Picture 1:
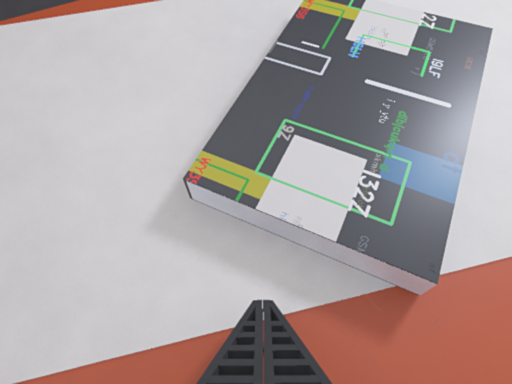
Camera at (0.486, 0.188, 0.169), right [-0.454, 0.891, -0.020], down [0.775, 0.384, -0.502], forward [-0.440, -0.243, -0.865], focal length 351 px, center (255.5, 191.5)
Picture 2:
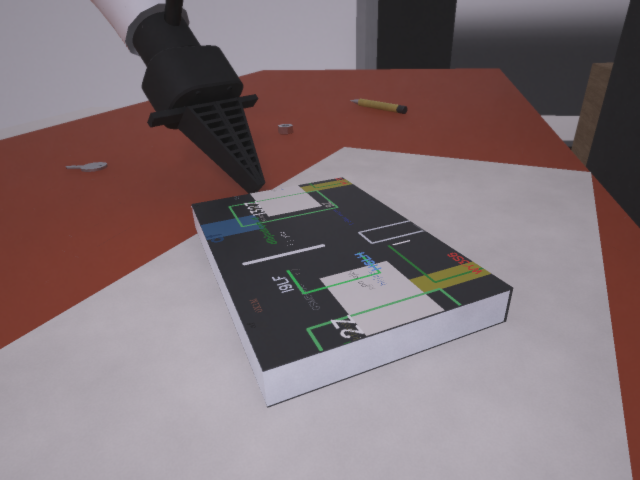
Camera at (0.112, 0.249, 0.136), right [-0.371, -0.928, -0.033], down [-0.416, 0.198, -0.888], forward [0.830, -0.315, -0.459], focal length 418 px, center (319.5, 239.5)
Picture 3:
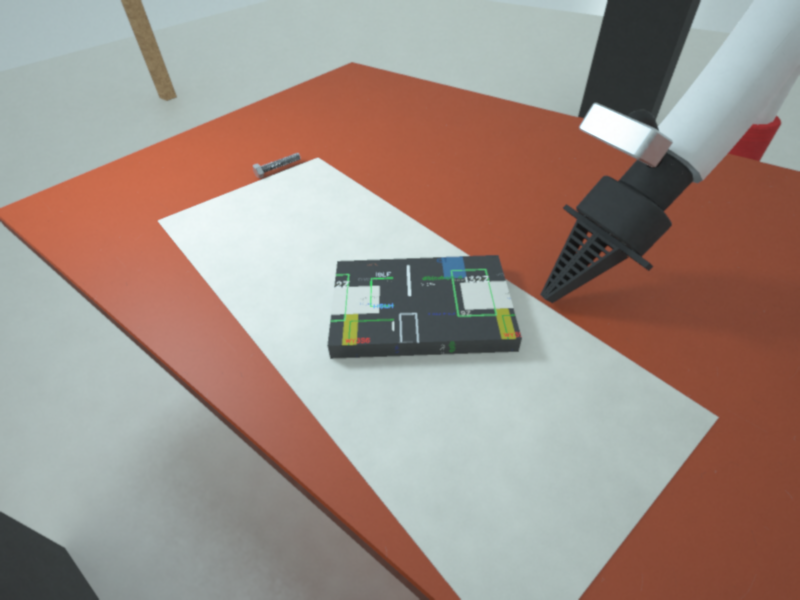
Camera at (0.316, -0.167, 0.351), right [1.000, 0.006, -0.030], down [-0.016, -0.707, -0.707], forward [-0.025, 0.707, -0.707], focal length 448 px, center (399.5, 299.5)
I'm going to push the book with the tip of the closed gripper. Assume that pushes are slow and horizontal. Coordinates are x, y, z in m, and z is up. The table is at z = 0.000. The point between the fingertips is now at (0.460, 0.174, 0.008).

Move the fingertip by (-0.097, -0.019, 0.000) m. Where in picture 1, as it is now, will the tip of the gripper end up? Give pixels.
(308, 143)

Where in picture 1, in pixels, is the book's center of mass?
(354, 106)

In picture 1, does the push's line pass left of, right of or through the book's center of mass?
Left of it

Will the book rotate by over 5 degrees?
Yes

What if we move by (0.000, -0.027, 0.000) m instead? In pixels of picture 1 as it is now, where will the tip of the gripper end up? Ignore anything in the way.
(210, 290)

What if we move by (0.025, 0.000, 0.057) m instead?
(220, 365)

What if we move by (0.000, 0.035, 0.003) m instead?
(339, 356)
